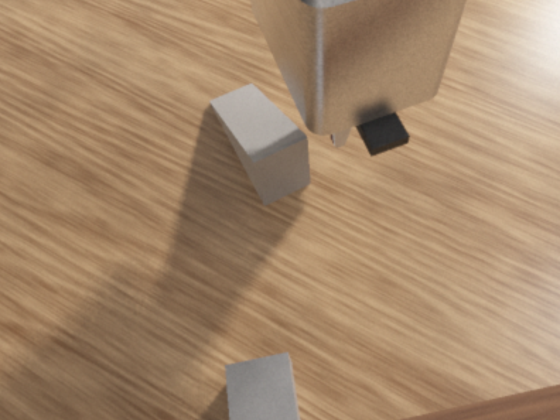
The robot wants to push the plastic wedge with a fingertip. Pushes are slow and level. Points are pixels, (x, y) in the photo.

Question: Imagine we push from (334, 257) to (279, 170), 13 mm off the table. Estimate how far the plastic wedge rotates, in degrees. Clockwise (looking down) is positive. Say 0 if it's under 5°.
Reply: 0
